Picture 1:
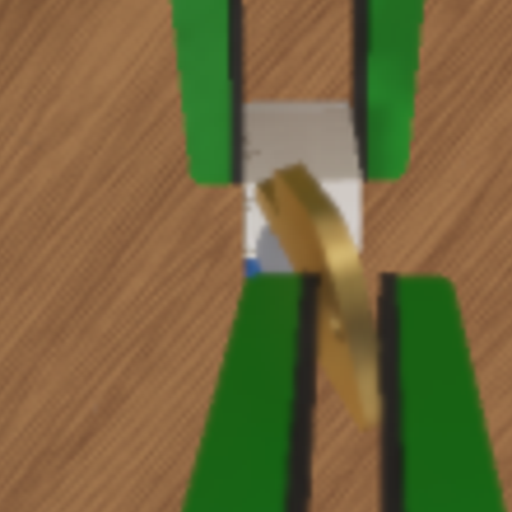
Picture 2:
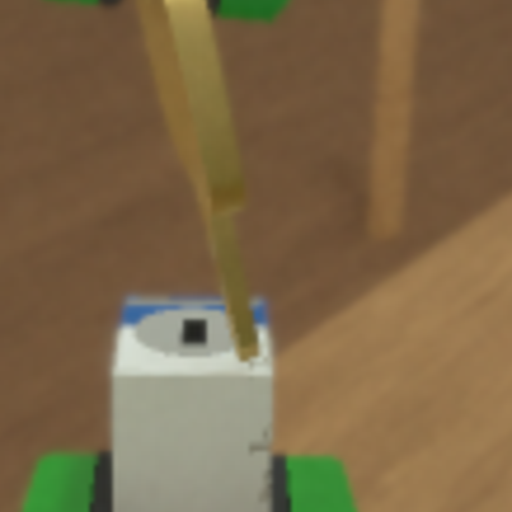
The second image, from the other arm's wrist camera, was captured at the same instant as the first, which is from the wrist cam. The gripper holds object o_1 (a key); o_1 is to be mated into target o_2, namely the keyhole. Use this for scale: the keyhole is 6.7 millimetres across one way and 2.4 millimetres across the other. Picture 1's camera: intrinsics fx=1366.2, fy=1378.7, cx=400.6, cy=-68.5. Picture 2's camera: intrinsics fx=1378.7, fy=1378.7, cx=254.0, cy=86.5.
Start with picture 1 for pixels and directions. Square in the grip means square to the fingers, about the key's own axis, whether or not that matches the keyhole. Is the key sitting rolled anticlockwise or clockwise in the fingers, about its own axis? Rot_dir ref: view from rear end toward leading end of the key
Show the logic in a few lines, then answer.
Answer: Across its leading end, its midline runs from (255, 198) to (270, 193)
Square in the fingers, that would run from (255, 196) to (270, 195)
So it's rolled about 14° anticlockwise
Final answer: Anticlockwise
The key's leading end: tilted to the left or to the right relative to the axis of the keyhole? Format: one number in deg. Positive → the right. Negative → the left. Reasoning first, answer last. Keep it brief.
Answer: Leading end at (263, 195)
30 mm back along its center line: (326, 286)
If it were straight, that would be at (266, 341)
The difference has a component of 62.5 px to the right
At about 9.35 px/mm, that's 62.5 / 9.35 = 6.7 mm
Its rear end leans asin(6.7 / 30) = 13° that way, so its leading end points to the left
Final answer: -13
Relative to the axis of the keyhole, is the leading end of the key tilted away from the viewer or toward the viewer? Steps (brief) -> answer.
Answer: Leading end at (263, 195)
30 mm back along its center line: (326, 286)
If it were straight, that would be at (266, 341)
The difference has a component of 42.9 px toward the viewer
At about 7.96 px/mm, that's 42.9 / 7.96 = 5.4 mm
Its rear end leans asin(5.4 / 30) = 10° that way, so its leading end points away from the viewer
Final answer: Away
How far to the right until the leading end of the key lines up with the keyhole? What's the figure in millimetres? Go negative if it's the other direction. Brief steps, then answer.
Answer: Leading end at (263, 195), keyhole at (302, 247)
Gap along the axis ≈ 1.4 mm
Pushed straight in, it lands at (263, 190)
Its miss has a component of 36.9 px to the left
Scale that way ≈ 7.71 px/mm
Offset = 36.9 / 7.71 = 4.8 mm
Final answer: 4.8
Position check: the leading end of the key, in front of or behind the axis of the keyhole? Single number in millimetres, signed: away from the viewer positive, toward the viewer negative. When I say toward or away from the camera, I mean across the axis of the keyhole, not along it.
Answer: -8.9
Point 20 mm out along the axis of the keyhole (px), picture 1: (308, 342)
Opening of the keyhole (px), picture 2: (194, 331)
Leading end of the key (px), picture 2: (247, 354)
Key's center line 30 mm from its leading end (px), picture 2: (182, 68)
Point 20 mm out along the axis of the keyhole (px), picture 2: (197, 140)
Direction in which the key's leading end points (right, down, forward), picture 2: [0.18, 0.90, 0.40]
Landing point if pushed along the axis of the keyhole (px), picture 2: (247, 368)
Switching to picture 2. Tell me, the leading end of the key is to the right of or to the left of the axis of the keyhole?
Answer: Right
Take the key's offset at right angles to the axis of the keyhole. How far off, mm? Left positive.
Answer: -5.3 mm
